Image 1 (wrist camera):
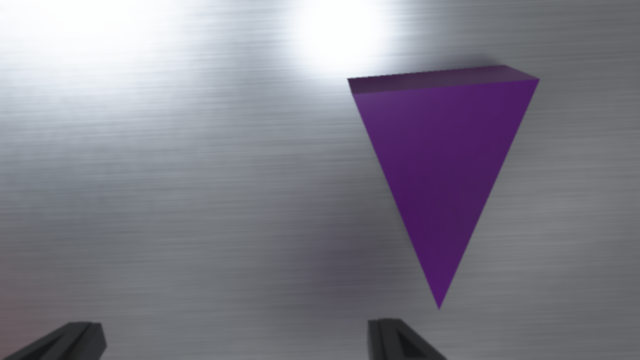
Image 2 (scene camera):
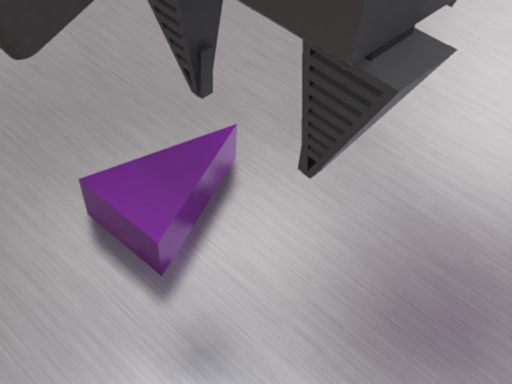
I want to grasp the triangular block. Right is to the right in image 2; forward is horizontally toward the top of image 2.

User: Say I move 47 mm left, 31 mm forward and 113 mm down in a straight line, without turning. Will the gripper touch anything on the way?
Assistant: Yes.
